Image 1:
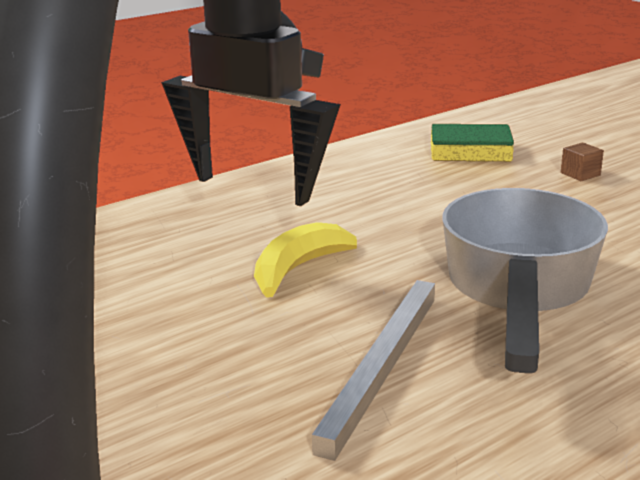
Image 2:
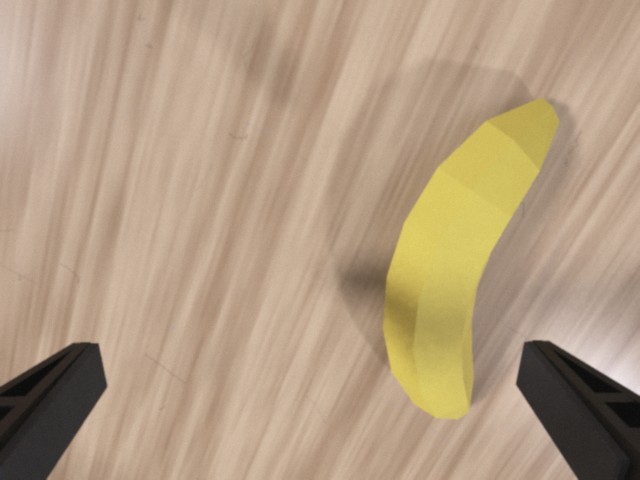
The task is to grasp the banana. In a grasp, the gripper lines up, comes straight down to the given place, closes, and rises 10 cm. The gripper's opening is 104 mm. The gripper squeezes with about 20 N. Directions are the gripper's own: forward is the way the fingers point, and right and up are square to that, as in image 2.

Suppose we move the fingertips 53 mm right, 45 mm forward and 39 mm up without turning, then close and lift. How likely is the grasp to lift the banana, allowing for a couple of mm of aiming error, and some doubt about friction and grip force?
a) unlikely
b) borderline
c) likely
a
